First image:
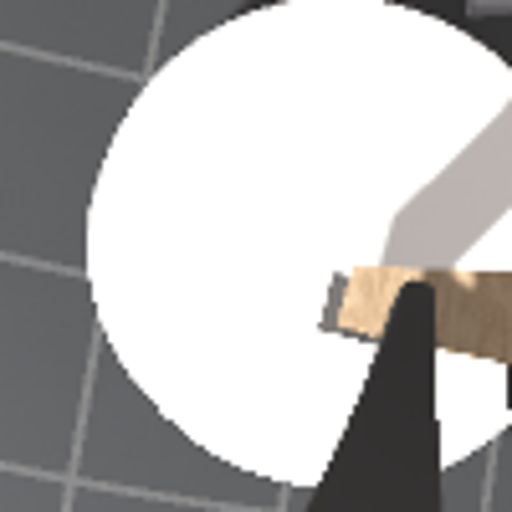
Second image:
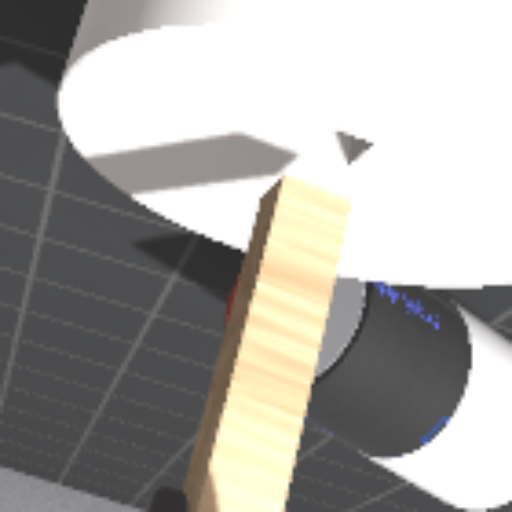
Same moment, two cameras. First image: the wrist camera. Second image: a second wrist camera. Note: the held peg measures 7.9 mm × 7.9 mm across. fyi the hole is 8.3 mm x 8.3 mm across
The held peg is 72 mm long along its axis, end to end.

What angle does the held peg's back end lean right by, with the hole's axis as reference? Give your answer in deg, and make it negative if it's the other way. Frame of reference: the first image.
2
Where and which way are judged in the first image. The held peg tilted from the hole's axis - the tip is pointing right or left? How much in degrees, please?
left, 2°
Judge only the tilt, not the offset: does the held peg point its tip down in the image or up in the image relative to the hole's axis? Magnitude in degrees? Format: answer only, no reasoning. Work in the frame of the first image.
up, 2°
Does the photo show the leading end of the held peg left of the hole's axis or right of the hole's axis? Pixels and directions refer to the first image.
right
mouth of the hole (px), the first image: (355, 308)
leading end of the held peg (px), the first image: (374, 303)
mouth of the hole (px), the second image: (326, 143)
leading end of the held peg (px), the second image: (306, 197)
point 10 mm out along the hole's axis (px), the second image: (309, 227)
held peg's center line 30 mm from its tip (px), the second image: (237, 479)
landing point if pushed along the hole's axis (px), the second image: (317, 143)
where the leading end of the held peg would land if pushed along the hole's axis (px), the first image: (363, 302)
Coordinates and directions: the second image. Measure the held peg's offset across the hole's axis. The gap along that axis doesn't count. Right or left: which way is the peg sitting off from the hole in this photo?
left
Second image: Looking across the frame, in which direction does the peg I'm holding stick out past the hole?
To the left.
